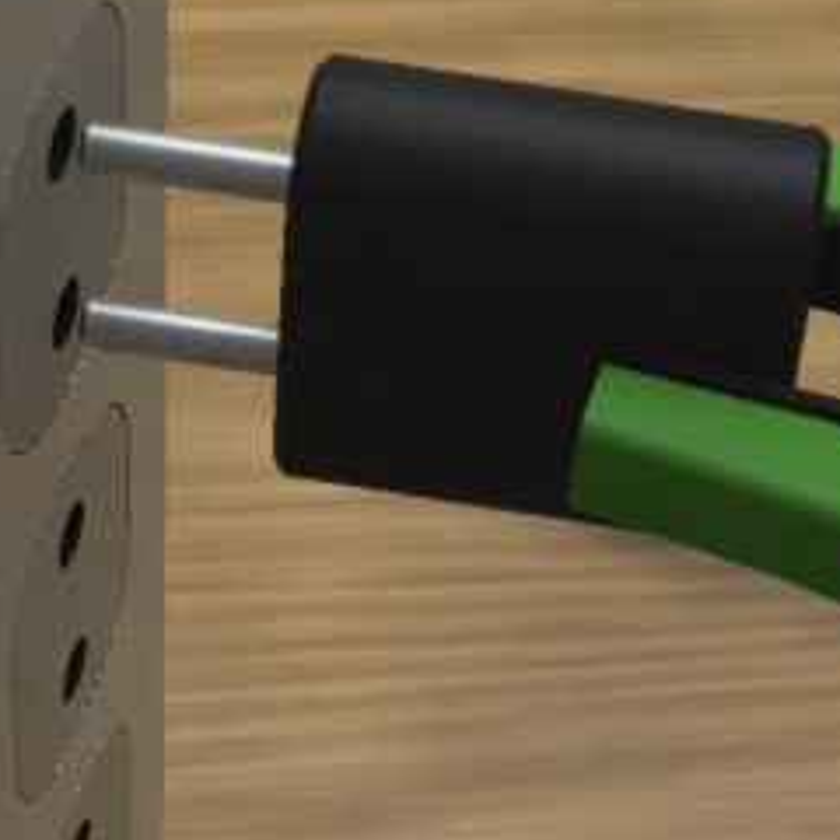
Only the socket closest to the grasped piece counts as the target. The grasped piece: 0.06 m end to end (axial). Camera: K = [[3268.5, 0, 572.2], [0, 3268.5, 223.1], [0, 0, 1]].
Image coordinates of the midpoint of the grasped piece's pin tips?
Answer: (83, 235)

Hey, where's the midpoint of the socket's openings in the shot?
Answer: (63, 230)

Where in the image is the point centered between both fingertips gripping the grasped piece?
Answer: (632, 302)

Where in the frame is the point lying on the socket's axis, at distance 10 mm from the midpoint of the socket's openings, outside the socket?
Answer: (179, 258)

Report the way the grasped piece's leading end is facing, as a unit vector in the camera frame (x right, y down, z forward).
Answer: [-0.99, -0.15, 0.03]

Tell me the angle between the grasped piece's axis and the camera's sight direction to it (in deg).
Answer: 80 degrees

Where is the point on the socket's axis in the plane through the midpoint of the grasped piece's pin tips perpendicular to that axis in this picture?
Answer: (82, 235)

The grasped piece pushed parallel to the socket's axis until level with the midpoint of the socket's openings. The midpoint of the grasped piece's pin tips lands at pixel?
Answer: (65, 231)

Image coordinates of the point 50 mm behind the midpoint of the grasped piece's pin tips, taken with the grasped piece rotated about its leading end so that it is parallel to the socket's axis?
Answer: (670, 375)

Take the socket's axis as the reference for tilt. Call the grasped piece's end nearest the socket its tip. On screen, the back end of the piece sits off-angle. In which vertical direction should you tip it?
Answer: Down

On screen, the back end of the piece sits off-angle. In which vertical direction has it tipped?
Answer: Up

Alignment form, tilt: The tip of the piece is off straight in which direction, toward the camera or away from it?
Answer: The tip is off straight by 5° toward the camera.

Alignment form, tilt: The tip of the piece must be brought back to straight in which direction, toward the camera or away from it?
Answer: The tip must be brought back 5° away from the camera.

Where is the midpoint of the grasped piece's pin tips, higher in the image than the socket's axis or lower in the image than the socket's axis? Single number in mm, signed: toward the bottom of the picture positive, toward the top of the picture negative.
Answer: 0
